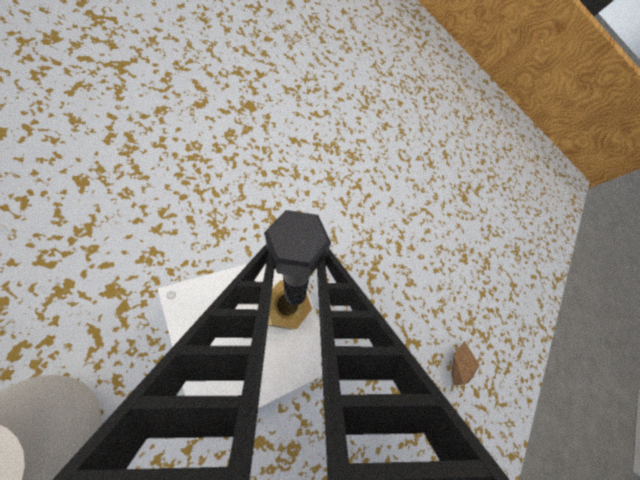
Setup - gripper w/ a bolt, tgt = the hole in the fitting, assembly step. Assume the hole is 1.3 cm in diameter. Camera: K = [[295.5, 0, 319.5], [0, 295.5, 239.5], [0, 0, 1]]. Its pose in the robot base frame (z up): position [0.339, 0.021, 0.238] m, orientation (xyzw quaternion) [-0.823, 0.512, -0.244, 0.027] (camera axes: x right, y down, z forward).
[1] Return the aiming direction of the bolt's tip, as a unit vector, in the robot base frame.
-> [0.02, -0.31, -0.95]

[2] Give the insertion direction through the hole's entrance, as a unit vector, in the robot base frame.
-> [0.00, 0.00, -1.00]

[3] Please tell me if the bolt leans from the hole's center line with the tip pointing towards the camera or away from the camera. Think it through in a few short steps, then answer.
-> Tip at [295, 294]
50 mm back along its center line: [296, 263]
If it were straight, that would be at [333, 278]
The difference has a component of 26.3 px towards the camera
At about 2.32 px/mm, that's 26.3 / 2.32 = 11.3 mm
Its back end leans asin(11.3 / 50) = 13° that way, so its tip points away from the camera
Answer: away

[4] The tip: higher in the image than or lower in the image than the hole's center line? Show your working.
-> Tip at [295, 294], hole at [288, 304]
Gap along the axis ≈ 12.4 mm
Pushed straight in, it lands at [289, 297]
Its miss has a component of 5.9 px up in the image
Scale that way ≈ 1.74 px/mm
Offset = 5.9 / 1.74 = 3.4 mm
Answer: higher

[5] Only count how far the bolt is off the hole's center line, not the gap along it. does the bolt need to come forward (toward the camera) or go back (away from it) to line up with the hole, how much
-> forward, 1.6 mm

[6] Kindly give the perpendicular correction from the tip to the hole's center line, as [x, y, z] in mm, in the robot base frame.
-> [-3.5, -1.4, 0.0]

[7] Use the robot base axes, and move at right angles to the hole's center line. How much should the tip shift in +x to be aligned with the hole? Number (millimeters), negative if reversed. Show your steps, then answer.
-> Move down in the image ≈ 3.4 mm, along [-0.69, -0.72, 0.00]
Move away from the camera ≈ -1.6 mm, along [0.72, -0.69, 0.00]
x: 3.4 × -0.69 + -1.6 × 0.72 = -3.5 mm
Answer: -3.5

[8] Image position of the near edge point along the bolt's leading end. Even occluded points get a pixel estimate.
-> [285, 299]

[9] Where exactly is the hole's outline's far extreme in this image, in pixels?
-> [298, 300]

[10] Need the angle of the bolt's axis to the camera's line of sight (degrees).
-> 14°

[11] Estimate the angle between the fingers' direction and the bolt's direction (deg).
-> 58°

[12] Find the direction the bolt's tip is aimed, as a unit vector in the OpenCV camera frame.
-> [-0.08, 0.41, 0.91]
